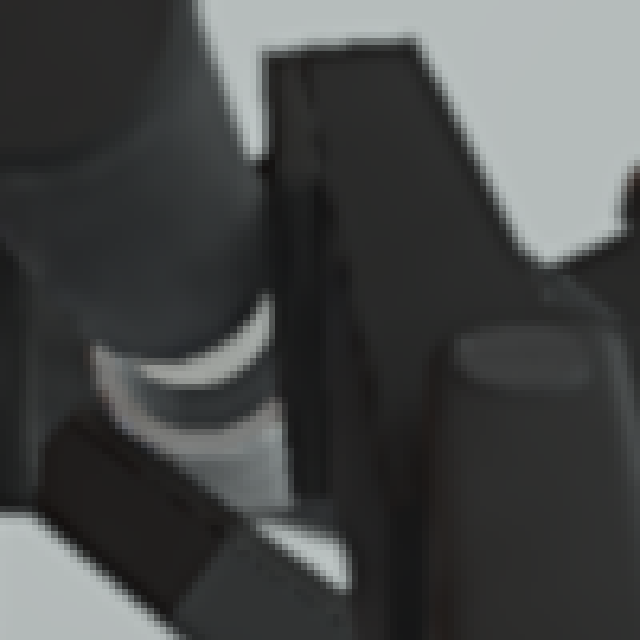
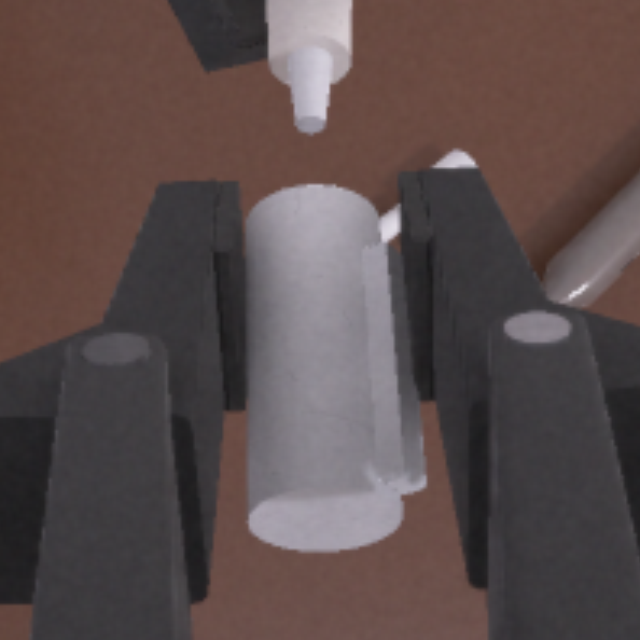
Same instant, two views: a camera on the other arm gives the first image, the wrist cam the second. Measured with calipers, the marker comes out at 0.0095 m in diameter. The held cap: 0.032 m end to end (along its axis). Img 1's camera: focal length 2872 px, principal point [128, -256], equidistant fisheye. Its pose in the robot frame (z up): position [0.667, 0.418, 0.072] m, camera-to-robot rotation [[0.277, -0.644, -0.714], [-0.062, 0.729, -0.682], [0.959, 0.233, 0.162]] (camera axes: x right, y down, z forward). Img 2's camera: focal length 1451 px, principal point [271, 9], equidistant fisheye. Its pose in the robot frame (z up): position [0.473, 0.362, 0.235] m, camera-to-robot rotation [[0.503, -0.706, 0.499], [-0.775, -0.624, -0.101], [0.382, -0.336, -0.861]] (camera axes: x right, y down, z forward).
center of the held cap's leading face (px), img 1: [203, 345]
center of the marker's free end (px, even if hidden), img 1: [205, 328]
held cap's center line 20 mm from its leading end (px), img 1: [244, 393]
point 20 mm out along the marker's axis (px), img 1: [236, 383]
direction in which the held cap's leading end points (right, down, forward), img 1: [-0.16, -0.35, -0.92]
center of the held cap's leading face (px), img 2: [312, 224]
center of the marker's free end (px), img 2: [310, 124]
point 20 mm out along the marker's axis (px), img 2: [312, 292]
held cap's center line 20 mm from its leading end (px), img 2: [320, 403]
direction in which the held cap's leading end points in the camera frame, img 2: [-0.02, -0.70, 0.71]
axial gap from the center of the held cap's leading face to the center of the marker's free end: 11.2 mm
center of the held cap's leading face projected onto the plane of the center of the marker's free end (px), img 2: [311, 133]
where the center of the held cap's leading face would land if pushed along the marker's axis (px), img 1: [183, 312]

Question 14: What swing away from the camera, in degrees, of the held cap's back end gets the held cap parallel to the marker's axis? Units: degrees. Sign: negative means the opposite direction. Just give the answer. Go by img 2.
+2

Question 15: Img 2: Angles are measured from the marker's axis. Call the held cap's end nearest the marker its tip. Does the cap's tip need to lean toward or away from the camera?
It needs to lean toward the camera.

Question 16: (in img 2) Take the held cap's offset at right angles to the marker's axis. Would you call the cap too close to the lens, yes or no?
No

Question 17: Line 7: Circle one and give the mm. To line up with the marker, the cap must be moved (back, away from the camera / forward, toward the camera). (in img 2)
Forward, toward the camera, 1.5 mm
